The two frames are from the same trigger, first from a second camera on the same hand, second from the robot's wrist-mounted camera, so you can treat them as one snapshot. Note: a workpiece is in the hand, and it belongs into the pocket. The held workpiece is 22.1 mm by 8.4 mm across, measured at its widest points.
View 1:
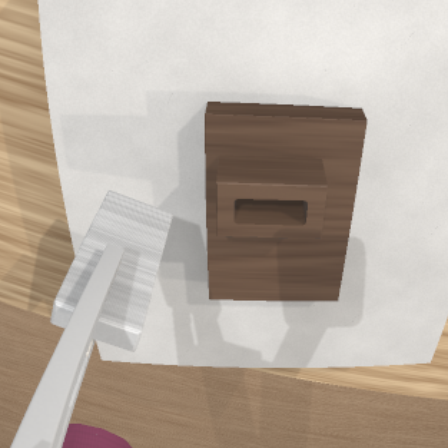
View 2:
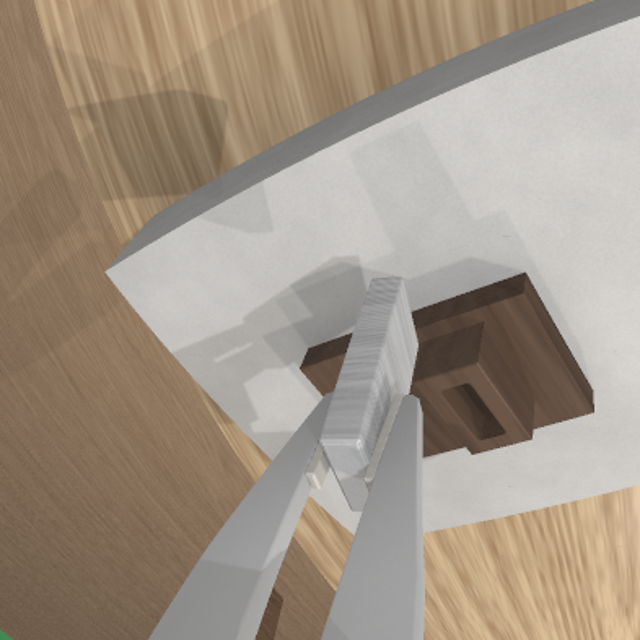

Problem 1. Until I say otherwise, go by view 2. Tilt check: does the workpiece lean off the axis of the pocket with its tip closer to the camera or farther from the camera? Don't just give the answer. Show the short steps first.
Tip at (396, 311)
50 mm back along its center line: (358, 462)
If it were straight, that would be at (348, 468)
The difference has a component of 7.9 px closer to the camera
At about 2.87 px/mm, that's 7.9 / 2.87 = 2.8 mm
Its back end leans asin(2.8 / 50) = 3° that way, so its tip points farther from the camera
So: Farther
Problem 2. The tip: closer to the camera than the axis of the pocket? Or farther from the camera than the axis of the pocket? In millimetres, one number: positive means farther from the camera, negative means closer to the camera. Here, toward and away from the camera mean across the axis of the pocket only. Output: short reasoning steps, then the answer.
View 2: tip at (396, 311), pocket at (474, 413)
View 1: tip at (138, 210), pocket at (270, 212)
Let g be the gap along the axis, d the offset away from view 2's camera, and s the offset to the right in view 2
s ≈ -27.0 mm
In view 2 it looks -22.0 mm out along the axis: 0.75 g + 0.66 d + 0.06 s = -22.0
In view 1 it looks -42.5 mm across the axis (right is positive): 0.72 d + 0.7 s = -42.5
Solving: g = 1.7 mm, d = -32.8 mm
So: -32.8
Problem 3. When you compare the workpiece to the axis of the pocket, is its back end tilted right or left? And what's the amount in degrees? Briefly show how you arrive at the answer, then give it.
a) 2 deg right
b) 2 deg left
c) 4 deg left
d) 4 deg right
Tip at (396, 311)
50 mm back along its center line: (358, 462)
If it were straight, that would be at (348, 468)
The difference has a component of 10.1 px right
At about 4.95 px/mm, that's 10.1 / 4.95 = 2.0 mm
Its back end leans asin(2.0 / 50) = 2° that way, so its tip points left
So: a
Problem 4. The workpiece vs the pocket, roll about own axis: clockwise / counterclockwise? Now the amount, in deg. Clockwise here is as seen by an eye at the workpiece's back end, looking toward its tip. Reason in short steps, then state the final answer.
Across its tip, its midline runs from (383, 312) to (408, 310)
Matched to the pocket, that would run from (385, 316) to (407, 307)
So it's rolled about 20° clockwise
So: Clockwise, 20 deg
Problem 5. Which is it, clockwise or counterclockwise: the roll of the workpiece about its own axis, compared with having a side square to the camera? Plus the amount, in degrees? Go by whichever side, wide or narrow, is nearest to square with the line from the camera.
Counterclockwise, 24 deg
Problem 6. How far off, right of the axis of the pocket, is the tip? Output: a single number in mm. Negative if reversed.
-27.0
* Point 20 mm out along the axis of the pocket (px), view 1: (272, 251)
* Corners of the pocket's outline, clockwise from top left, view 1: (234, 198), (308, 200), (305, 225), (233, 223)
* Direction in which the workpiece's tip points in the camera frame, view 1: [-0.07, -0.45, 0.89]
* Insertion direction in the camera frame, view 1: [-0.08, -0.51, 0.86]
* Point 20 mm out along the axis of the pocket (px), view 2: (466, 466)
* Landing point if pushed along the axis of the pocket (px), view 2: (397, 306)
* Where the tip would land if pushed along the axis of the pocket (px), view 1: (139, 207)
